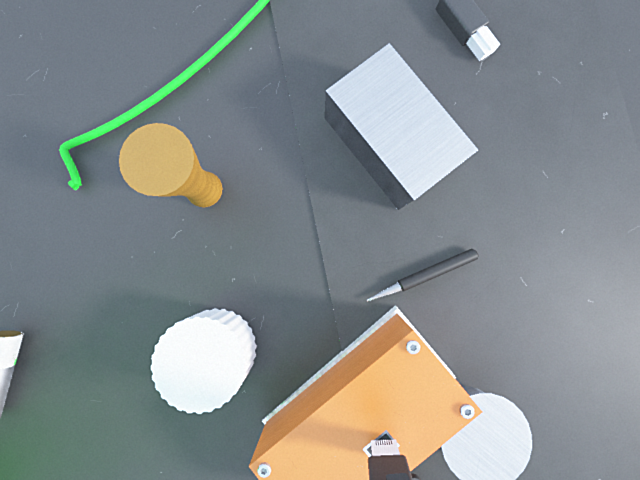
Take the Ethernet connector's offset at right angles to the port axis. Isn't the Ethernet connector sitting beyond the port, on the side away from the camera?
No
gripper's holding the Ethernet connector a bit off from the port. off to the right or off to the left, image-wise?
to the right
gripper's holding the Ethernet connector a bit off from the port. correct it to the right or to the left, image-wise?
to the left
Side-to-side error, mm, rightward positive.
1.3 mm
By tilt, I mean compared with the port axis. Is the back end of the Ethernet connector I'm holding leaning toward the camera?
Yes.
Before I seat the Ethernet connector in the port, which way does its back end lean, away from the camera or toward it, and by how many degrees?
Toward the camera, by 5.0 degrees.
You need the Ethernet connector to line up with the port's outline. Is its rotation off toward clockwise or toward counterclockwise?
It's off toward clockwise.
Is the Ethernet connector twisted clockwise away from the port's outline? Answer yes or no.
Yes
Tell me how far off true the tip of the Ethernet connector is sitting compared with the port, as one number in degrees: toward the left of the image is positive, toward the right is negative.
-2.4°
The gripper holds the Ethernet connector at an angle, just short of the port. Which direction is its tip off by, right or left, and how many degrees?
Right, 2.4 degrees
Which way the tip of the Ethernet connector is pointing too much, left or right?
It points too much to the right.
